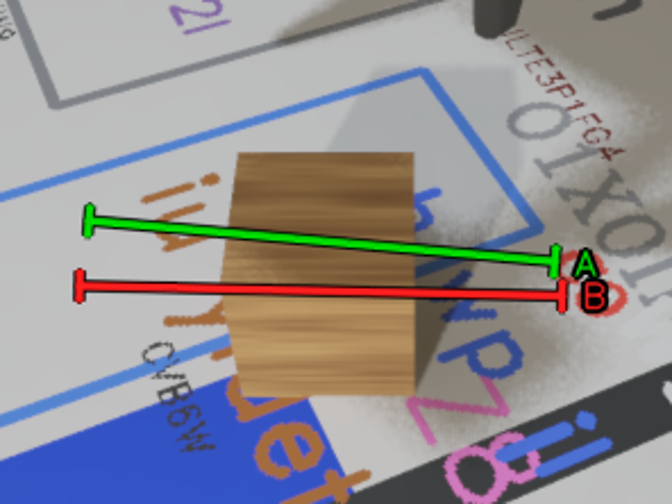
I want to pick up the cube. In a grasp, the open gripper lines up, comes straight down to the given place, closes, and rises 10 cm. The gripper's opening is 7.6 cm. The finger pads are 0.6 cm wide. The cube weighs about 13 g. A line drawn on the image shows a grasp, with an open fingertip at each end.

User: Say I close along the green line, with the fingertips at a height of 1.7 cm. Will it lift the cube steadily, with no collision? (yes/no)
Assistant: yes
